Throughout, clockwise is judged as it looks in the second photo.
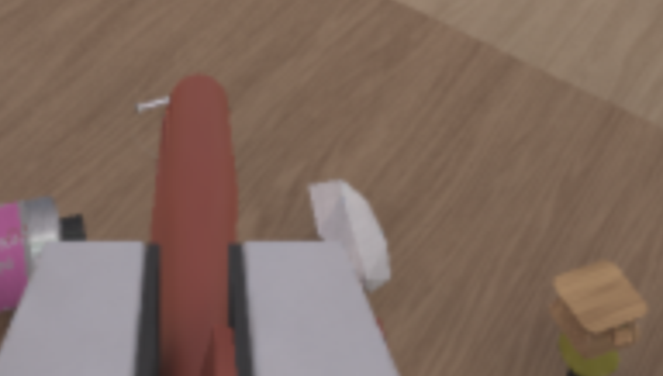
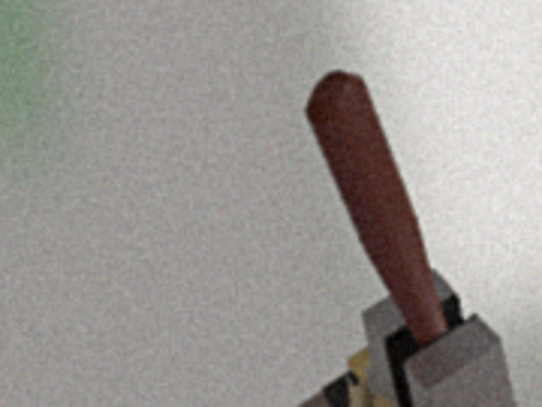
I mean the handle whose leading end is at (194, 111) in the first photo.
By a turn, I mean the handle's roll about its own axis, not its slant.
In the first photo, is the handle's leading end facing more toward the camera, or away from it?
Away

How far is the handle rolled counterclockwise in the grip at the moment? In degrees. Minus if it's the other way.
17
